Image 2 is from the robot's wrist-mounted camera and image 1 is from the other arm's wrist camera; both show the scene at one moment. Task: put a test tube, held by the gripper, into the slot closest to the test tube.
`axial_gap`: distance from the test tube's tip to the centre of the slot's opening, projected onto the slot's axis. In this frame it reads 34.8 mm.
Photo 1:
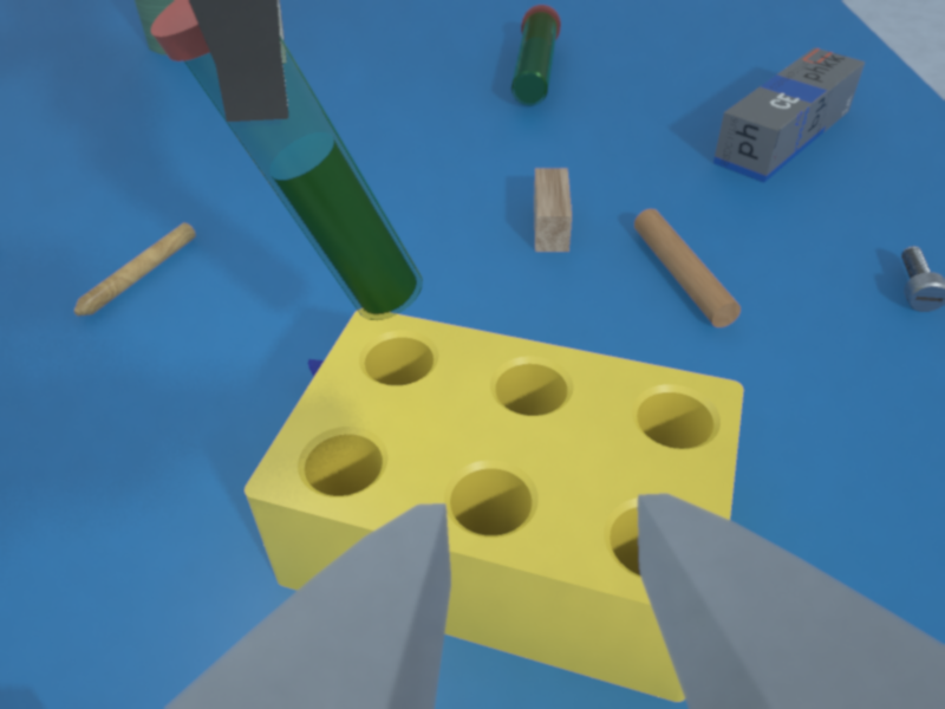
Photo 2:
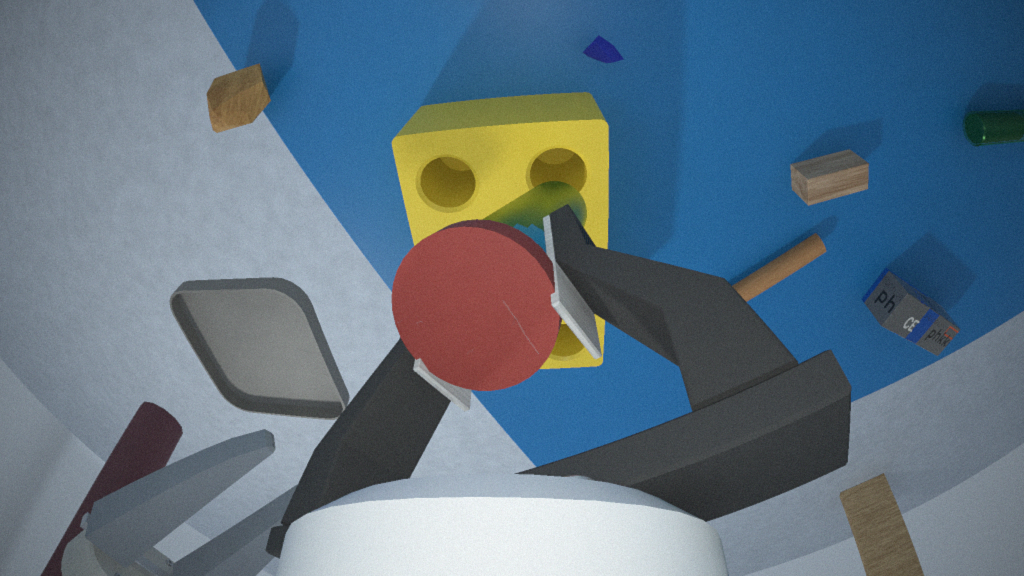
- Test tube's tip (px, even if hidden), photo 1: (390,294)
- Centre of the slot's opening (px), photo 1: (398,357)
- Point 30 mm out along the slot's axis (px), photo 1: (392,298)
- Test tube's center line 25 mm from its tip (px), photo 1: (358,244)
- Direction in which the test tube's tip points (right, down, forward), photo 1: [0.37, 0.63, 0.68]
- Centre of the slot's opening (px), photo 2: (558,176)
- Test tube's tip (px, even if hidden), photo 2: (555,212)
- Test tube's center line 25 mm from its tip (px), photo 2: (546,223)
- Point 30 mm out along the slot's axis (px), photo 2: (562,204)
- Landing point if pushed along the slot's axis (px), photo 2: (552,179)
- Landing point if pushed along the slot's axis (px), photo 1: (398,363)
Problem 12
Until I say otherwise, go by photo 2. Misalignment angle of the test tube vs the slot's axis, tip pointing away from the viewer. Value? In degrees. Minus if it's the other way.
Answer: 19
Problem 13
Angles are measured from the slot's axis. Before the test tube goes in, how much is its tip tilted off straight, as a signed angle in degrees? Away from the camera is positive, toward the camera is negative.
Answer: +19°
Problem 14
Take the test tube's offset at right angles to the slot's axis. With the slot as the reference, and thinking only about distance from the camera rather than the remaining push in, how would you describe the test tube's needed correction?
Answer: Closer to the camera
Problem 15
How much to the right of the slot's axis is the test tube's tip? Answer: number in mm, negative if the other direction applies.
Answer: -3
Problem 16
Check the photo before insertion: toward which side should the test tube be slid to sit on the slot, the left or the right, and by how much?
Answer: The right, 3 mm
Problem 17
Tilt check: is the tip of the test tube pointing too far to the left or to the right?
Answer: right
